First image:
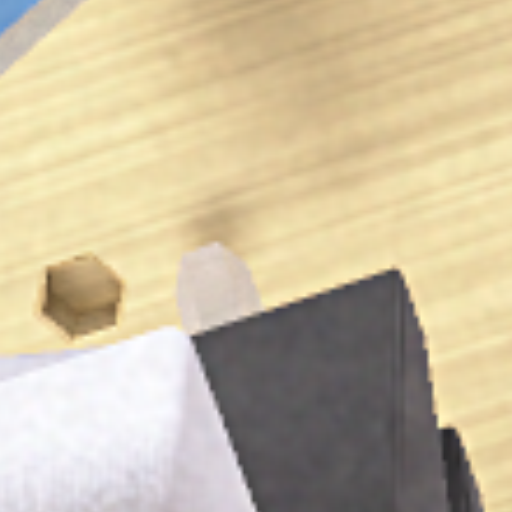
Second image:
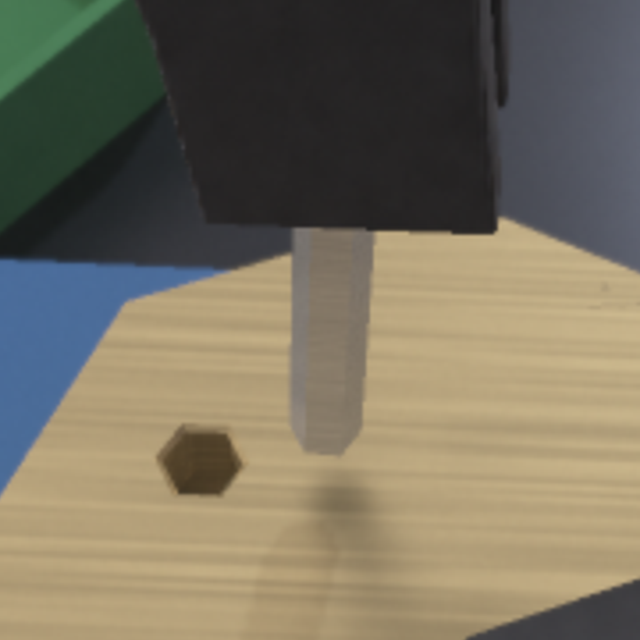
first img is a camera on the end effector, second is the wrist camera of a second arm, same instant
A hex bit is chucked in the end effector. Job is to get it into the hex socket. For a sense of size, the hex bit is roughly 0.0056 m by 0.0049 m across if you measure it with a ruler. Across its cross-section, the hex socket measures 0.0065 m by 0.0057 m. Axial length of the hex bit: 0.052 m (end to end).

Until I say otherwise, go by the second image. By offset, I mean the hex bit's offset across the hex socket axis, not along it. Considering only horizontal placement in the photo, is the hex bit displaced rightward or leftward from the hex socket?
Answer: It's displaced rightward.

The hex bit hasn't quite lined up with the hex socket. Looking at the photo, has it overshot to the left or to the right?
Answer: It has overshot to the right.

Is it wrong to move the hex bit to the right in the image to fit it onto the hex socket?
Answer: Yes

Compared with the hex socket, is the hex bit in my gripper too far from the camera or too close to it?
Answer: It's too close to the camera.

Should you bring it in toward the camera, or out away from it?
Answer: Out away from it

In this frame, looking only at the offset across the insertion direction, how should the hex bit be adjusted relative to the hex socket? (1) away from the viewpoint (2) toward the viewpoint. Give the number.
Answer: 1

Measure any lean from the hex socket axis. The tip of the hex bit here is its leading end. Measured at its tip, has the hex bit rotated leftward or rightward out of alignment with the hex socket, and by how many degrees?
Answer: Leftward, 6°
